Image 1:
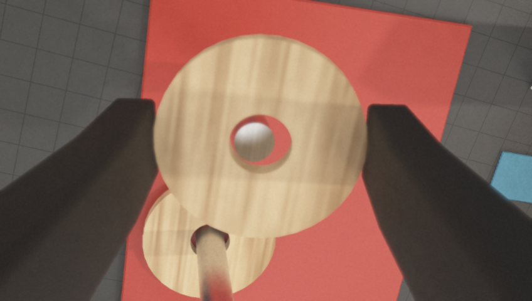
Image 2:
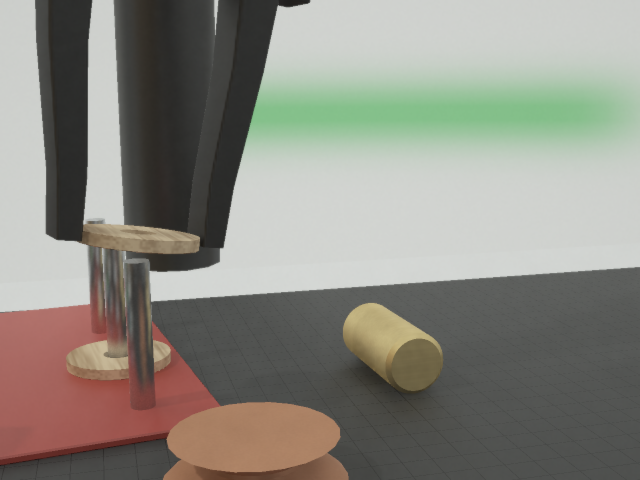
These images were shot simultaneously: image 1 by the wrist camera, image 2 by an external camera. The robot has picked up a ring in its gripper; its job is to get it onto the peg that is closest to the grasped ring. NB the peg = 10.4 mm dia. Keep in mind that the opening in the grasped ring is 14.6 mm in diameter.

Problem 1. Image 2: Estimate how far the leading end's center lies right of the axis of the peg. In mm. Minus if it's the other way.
0.8

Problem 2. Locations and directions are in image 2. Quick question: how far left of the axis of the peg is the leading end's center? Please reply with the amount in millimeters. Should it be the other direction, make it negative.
-0.8

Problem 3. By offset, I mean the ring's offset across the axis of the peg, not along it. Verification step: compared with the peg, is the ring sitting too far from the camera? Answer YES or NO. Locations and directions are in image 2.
NO

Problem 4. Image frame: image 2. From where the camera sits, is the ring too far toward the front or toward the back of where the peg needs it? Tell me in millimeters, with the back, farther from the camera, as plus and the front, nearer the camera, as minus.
-4.1 mm

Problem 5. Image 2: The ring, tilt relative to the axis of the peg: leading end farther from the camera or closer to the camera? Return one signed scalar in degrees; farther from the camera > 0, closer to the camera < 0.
-3

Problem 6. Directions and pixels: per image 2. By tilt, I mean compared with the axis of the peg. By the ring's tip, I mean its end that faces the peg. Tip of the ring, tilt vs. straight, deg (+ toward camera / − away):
3°

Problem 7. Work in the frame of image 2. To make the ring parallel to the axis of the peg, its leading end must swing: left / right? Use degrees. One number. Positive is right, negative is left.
8

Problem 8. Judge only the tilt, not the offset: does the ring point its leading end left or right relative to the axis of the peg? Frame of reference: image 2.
left
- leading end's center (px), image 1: [260, 137]
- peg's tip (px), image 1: [254, 142]
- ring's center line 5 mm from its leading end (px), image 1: [260, 144]
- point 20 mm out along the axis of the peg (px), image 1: [265, 174]
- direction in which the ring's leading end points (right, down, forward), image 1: [0.01, -0.37, 0.93]
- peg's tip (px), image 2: [136, 260]
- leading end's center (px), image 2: [137, 244]
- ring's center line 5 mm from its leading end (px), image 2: [138, 232]
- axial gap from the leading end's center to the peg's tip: 7.4 mm
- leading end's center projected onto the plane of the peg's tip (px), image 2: [138, 262]
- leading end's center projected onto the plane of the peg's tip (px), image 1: [256, 127]

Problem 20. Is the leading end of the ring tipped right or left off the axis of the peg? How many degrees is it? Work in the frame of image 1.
right, 8°
